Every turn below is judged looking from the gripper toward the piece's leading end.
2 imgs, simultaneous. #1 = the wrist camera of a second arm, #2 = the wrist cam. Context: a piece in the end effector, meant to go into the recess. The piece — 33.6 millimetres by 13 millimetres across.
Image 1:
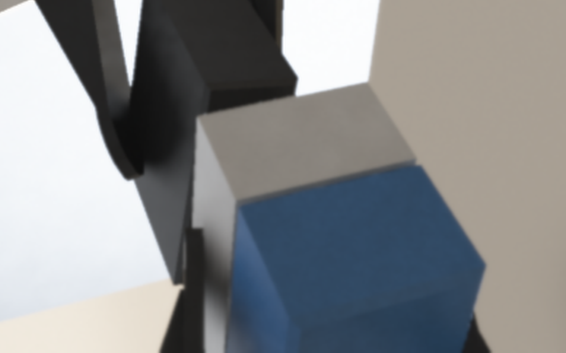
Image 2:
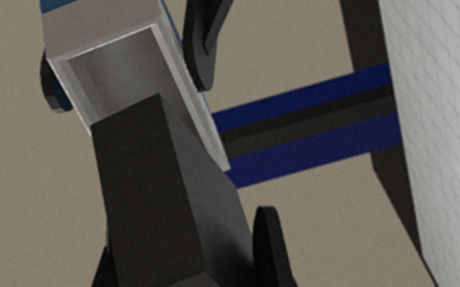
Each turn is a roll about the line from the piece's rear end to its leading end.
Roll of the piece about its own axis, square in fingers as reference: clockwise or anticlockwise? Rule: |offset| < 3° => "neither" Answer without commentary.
anticlockwise
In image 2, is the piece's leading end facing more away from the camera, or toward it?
away
